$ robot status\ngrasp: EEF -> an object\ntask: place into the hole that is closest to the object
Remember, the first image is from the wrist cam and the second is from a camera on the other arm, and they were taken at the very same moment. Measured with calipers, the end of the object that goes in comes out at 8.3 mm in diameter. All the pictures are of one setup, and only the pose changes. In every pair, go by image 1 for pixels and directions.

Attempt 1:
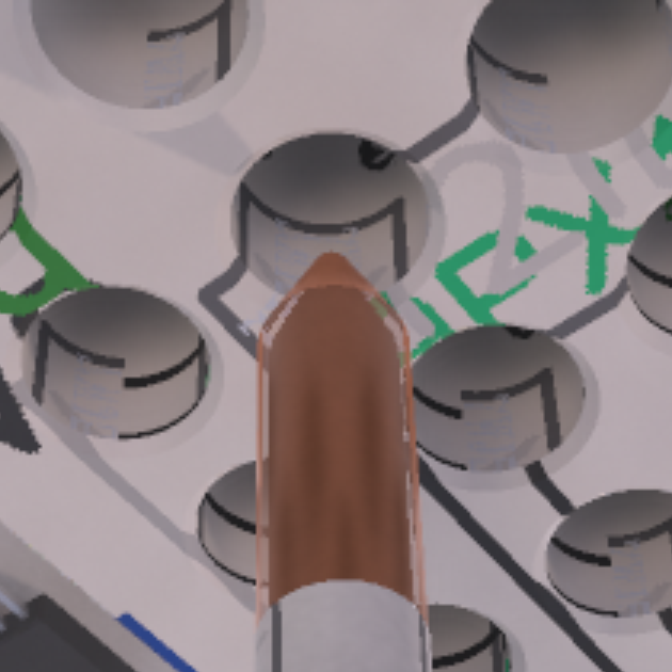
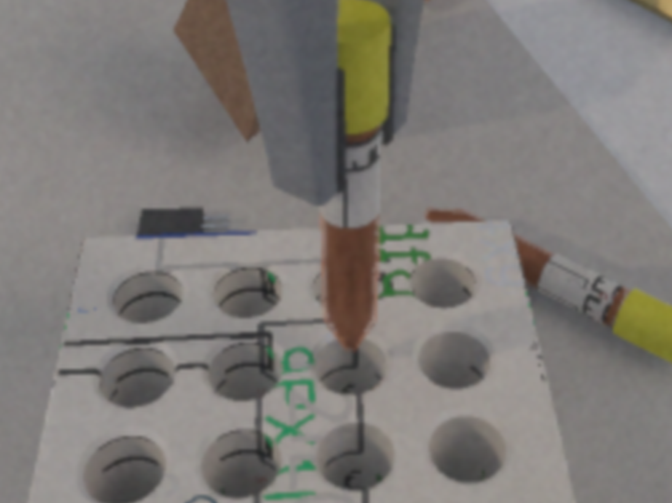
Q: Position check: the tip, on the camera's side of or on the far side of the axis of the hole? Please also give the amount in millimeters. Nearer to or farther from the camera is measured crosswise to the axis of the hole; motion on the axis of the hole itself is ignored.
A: 0.0 mm
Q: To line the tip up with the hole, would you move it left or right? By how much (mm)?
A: 0.0 mm
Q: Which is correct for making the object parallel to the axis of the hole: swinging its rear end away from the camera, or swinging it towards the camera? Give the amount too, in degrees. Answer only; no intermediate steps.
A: 0°
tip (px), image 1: [331, 267]
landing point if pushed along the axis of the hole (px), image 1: [330, 230]

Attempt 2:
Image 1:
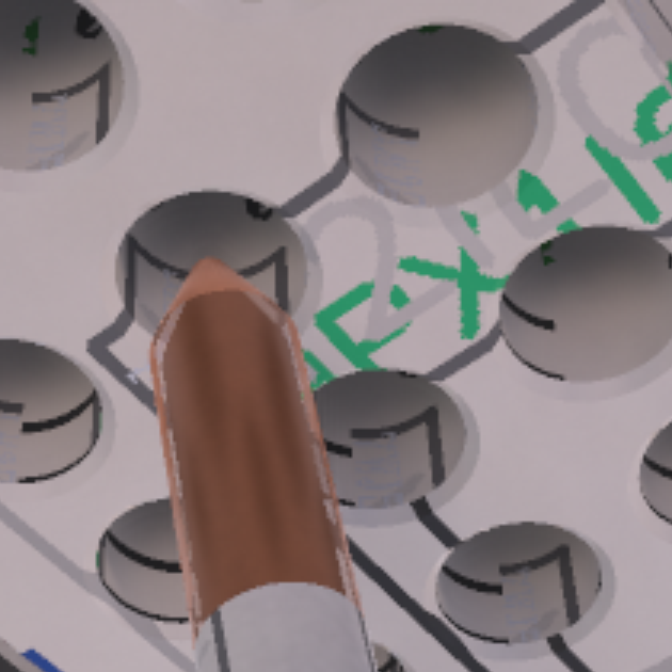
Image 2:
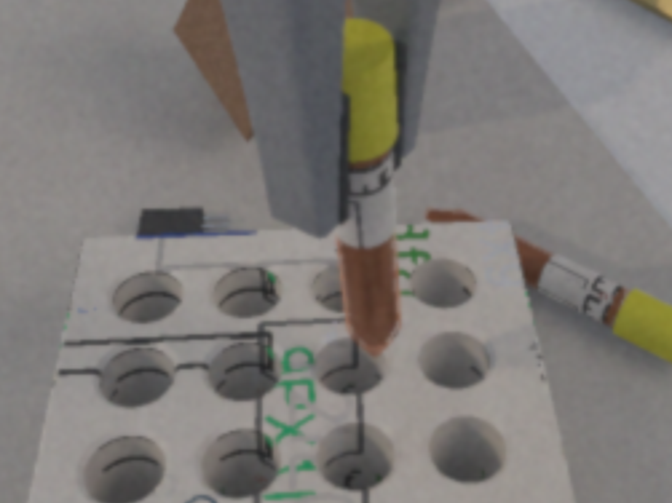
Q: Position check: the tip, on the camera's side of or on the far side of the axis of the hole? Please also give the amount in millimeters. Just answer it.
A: 4.9 mm to the camera's side
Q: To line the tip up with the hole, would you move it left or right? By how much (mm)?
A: 0.1 mm right
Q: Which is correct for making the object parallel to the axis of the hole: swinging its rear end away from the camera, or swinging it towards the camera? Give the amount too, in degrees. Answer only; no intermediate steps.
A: 0°
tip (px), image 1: [209, 273]
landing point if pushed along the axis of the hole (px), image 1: [208, 213]

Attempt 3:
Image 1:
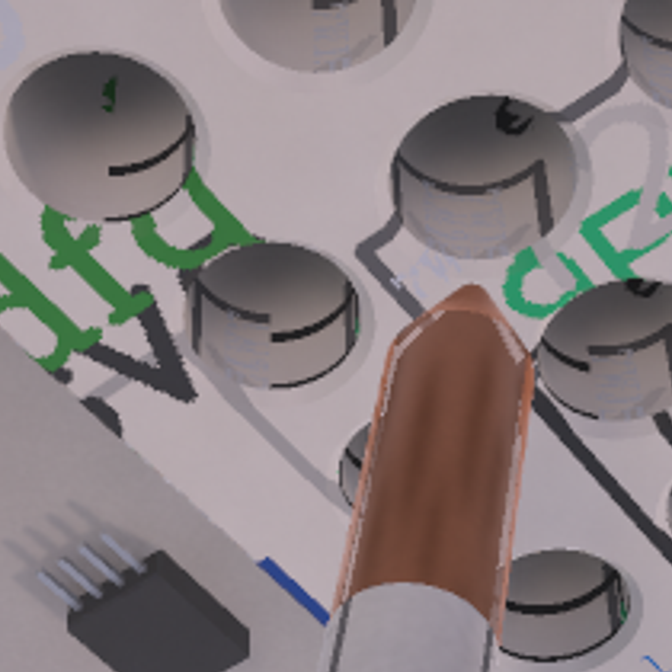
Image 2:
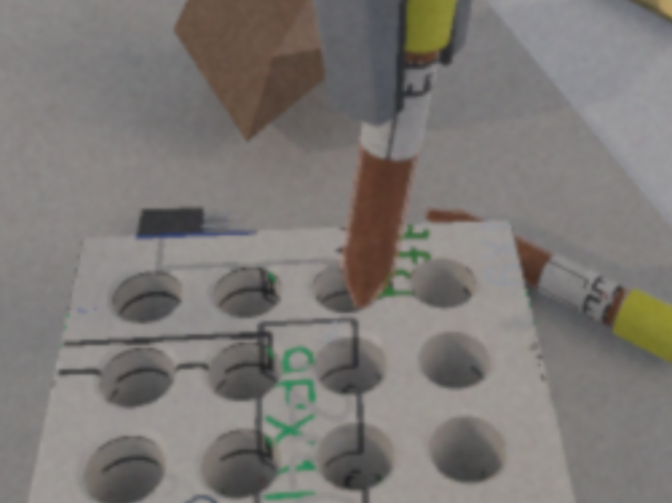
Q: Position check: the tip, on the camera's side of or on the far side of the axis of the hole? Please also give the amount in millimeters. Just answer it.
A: 1.2 mm to the camera's side
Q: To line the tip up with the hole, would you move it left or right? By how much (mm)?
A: 1.4 mm right
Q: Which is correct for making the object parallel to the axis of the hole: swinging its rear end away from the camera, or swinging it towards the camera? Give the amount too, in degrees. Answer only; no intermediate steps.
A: 4° away
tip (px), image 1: [471, 299]
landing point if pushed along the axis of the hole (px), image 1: [459, 175]
